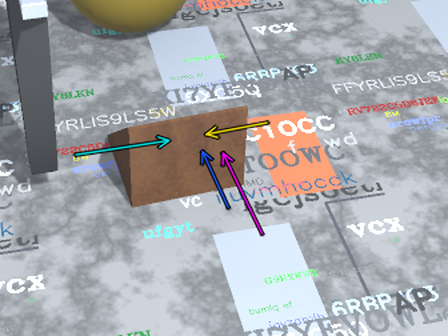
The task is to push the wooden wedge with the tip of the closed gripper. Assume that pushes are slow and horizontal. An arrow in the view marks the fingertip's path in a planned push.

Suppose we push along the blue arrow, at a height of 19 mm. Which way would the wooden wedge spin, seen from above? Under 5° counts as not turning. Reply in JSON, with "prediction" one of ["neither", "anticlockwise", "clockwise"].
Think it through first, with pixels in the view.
The push goes from [228, 207] to [202, 151].
In the view, it goes mostly up.
The center of mass is at [178, 146]. Projected to the push's height, it's at [178, 140].
The push's line passes right of the center of mass.
Pushing up, right of the center of mass, turns it counterclockwise.
Answer: {"prediction": "anticlockwise"}
